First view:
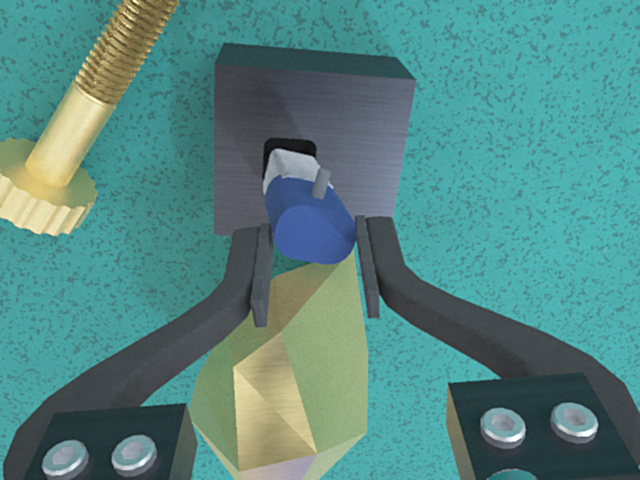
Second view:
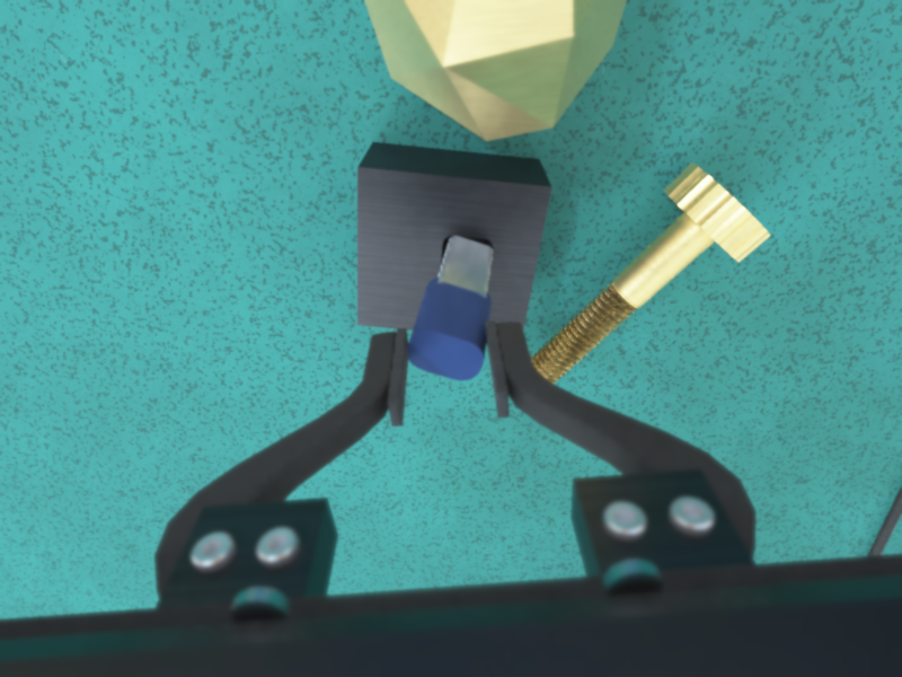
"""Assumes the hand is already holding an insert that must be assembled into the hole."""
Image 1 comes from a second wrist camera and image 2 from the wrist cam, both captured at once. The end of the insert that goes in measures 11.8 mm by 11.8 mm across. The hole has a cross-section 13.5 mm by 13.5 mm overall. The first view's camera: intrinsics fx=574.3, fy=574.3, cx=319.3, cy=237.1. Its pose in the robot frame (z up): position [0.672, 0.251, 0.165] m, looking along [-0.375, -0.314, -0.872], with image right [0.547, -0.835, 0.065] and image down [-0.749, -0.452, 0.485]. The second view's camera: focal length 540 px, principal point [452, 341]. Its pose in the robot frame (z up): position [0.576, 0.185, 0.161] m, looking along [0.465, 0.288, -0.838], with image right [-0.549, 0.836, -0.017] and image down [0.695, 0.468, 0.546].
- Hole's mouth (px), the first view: [289, 163]
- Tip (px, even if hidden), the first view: [289, 174]
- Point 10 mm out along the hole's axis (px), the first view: [289, 179]
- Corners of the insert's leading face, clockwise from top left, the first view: [272, 148], [316, 158], [304, 199], [262, 190]
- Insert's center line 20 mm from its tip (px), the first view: [300, 200]
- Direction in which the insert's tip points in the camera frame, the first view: [-0.18, -0.39, 0.90]
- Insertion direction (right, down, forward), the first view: [-0.06, -0.48, 0.87]
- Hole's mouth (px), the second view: [466, 260]
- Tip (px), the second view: [466, 259]
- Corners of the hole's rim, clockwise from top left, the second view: [443, 234], [494, 239], [487, 285], [439, 280]
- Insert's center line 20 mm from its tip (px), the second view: [457, 301]
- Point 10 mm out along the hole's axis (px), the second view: [466, 277]
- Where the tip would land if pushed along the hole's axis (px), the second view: [466, 254]
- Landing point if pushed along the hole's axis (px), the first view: [288, 170]

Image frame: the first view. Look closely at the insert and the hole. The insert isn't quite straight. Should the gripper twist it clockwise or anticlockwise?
anticlockwise

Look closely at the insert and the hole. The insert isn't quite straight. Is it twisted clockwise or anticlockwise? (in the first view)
clockwise

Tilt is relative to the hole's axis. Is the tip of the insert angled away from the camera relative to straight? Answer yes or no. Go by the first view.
yes

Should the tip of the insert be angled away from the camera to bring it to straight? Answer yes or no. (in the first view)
no

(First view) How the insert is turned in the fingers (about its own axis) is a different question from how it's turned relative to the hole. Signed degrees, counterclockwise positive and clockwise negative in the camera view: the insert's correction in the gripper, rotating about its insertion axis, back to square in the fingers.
20°

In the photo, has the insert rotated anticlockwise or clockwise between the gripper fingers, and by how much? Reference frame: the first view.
It has rotated 20° clockwise between the fingers.

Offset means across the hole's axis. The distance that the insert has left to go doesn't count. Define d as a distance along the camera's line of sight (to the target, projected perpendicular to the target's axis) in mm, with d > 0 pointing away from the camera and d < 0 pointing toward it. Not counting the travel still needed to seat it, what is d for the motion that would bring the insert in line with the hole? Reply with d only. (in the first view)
-2

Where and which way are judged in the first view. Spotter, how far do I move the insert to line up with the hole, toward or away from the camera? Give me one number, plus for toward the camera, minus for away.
+2 mm
